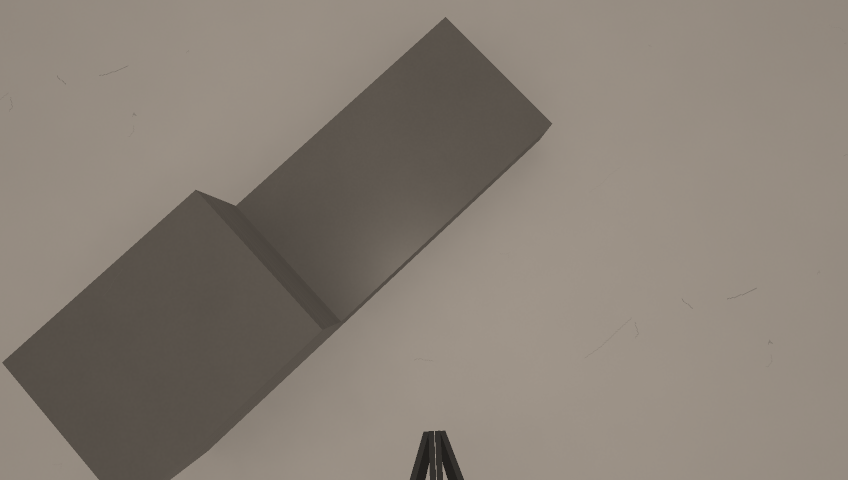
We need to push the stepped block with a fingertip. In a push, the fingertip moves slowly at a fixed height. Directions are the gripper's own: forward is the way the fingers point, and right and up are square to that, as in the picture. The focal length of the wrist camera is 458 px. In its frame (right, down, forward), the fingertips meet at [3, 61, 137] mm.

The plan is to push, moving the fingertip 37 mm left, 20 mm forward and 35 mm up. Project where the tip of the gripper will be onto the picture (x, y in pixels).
[309, 313]

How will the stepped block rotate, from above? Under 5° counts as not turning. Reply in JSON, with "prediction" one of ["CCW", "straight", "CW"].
{"prediction": "straight"}
